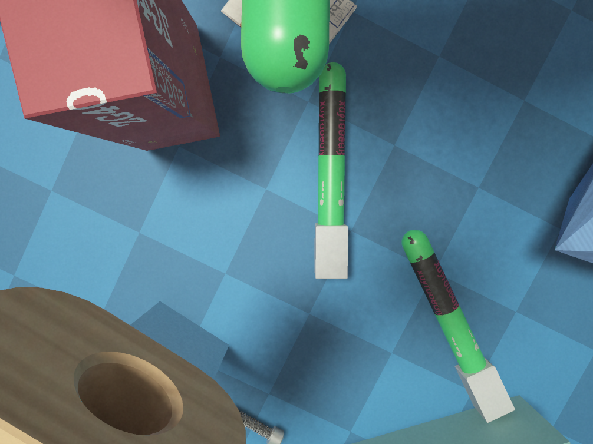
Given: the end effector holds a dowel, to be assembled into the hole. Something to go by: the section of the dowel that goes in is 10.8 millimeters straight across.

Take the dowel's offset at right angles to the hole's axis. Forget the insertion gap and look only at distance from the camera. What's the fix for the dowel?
Move it toward the camera.

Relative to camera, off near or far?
Far

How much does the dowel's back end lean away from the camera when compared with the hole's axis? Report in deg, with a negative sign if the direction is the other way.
13.0

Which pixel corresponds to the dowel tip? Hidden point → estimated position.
(284, 89)

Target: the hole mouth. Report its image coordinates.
(132, 389)

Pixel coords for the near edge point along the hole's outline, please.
(115, 420)

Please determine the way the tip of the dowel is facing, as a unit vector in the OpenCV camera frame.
[-0.01, 1.00, -0.05]

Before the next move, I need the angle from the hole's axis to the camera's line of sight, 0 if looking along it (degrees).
56.4 degrees

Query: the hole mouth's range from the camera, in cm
5.3 cm

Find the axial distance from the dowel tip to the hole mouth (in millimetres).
38.6 mm

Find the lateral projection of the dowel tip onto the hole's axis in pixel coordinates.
(321, 100)

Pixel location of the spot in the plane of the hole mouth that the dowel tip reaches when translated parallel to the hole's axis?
(120, 343)
